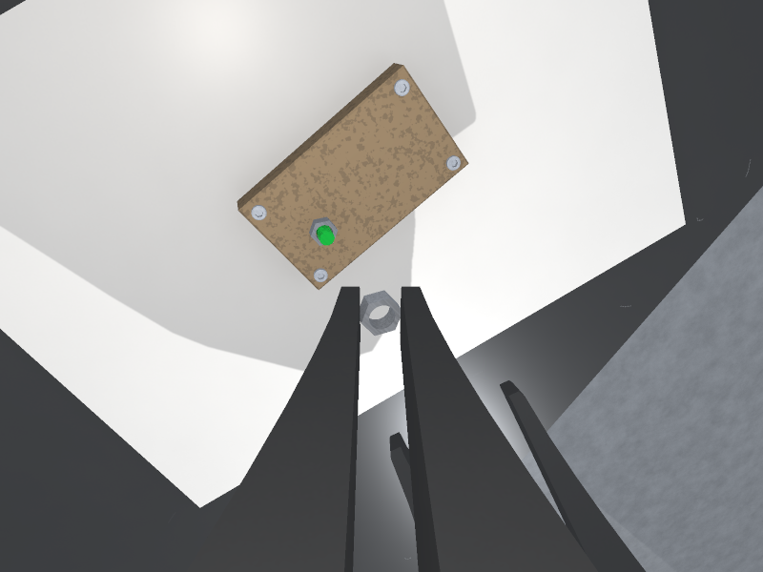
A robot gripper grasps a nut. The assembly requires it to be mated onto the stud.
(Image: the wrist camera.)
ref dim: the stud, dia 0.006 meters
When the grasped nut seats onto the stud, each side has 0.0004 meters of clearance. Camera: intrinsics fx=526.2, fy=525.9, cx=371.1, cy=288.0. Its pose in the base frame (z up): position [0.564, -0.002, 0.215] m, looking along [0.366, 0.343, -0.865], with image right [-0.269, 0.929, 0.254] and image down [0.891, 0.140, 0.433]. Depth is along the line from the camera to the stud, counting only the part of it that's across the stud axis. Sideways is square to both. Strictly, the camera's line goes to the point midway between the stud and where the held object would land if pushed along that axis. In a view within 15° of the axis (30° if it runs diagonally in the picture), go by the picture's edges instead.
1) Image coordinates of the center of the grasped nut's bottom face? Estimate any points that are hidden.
x=376, y=308

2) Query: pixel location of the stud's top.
x=327, y=238

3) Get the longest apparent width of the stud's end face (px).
15 px

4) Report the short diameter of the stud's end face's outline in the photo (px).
14 px

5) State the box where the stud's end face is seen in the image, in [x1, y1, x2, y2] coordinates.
[319, 231, 334, 245]

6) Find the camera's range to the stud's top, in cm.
20.6 cm

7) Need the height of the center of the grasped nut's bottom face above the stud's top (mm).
72.4 mm

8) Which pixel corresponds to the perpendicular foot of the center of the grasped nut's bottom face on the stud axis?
x=376, y=333

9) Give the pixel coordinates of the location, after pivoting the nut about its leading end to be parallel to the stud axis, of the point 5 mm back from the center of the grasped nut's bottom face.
x=382, y=317

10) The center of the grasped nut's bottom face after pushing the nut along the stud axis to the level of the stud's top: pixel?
x=326, y=219

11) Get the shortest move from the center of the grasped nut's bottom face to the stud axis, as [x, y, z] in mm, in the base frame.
[7.5, 2.0, 0.0]

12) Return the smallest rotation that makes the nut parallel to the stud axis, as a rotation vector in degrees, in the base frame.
[0, 0, 0]

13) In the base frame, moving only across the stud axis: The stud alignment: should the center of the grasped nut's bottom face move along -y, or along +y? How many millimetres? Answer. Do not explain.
+y, 2.0 mm

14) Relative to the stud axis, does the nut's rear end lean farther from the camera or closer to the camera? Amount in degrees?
0 degrees

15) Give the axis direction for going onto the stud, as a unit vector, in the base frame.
[0.00, 0.00, -1.00]

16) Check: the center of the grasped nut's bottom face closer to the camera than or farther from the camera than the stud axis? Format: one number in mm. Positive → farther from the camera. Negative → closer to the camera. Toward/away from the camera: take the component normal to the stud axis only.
-7.0

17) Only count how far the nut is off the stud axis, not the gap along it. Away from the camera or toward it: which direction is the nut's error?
Toward the camera.
